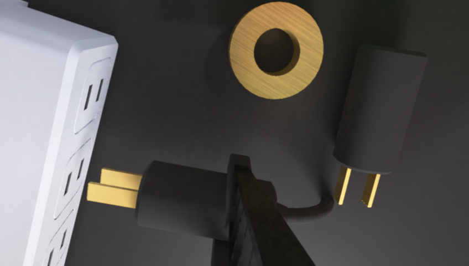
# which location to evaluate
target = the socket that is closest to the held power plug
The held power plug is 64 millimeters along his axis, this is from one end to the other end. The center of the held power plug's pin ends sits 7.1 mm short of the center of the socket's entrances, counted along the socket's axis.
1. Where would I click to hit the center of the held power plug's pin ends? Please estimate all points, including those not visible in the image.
(94, 182)
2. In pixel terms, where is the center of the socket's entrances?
(74, 176)
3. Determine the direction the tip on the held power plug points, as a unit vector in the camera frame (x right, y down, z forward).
[-0.98, -0.19, -0.06]
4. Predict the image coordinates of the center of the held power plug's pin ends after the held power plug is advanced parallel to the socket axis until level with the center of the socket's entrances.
(74, 177)
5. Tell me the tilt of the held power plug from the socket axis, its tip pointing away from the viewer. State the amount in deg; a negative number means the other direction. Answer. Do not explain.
+8
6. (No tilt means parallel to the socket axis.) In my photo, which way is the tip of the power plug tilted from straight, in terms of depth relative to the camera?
Away from the camera
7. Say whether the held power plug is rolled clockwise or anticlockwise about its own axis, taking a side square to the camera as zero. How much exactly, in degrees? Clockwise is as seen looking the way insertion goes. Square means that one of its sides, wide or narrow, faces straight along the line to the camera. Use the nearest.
Anticlockwise, 28 degrees
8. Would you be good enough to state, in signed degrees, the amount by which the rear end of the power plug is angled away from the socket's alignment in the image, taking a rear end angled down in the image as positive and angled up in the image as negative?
-5°
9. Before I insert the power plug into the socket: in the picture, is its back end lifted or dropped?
Lifted
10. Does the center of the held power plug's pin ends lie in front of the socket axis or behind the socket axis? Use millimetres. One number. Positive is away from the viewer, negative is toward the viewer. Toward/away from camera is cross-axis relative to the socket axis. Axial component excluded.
+1
